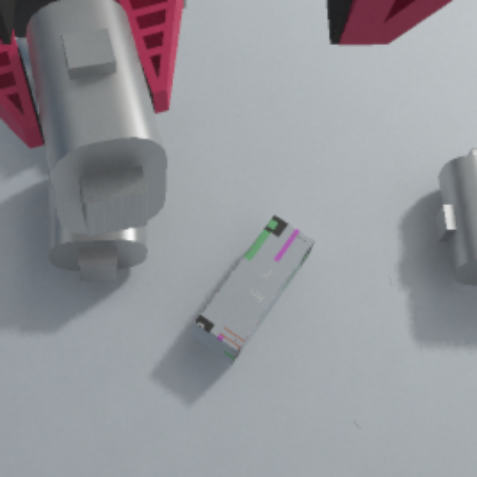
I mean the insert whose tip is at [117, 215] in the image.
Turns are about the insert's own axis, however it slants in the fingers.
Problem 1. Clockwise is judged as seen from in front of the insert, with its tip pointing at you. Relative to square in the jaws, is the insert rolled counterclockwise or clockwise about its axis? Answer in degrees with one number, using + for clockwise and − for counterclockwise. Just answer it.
+5

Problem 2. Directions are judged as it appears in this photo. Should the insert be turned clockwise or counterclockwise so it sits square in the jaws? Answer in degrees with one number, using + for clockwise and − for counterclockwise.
-5
